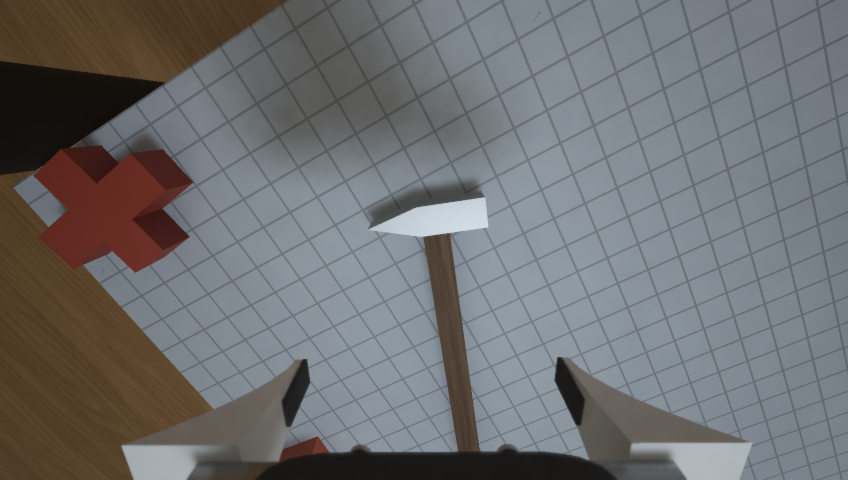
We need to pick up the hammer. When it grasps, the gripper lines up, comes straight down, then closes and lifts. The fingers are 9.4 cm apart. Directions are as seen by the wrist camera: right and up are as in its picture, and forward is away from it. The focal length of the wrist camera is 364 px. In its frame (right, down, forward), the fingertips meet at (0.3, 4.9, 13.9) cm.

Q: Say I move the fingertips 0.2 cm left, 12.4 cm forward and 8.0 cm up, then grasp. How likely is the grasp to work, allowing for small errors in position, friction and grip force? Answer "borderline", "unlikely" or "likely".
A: unlikely

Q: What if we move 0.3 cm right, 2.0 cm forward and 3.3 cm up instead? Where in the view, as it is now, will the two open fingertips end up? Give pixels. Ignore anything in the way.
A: (331, 278) and (546, 275)

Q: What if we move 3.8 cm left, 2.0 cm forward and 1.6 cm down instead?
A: (236, 390) and (450, 388)
